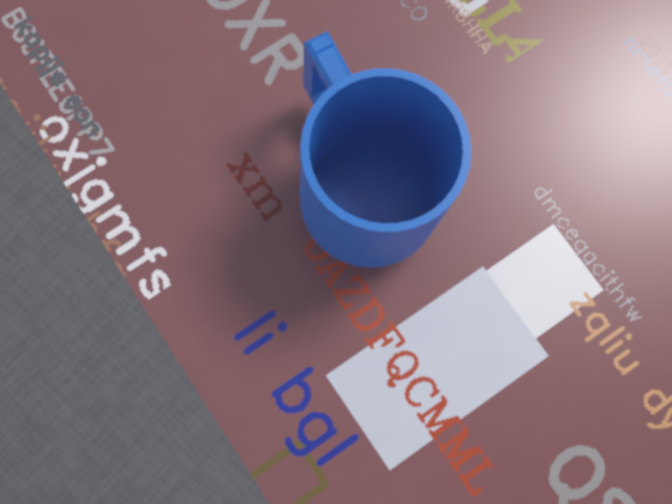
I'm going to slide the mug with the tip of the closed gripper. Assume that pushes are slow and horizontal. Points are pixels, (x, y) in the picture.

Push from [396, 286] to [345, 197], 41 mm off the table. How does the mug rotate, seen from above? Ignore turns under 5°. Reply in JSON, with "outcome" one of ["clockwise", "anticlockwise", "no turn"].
{"outcome": "clockwise"}
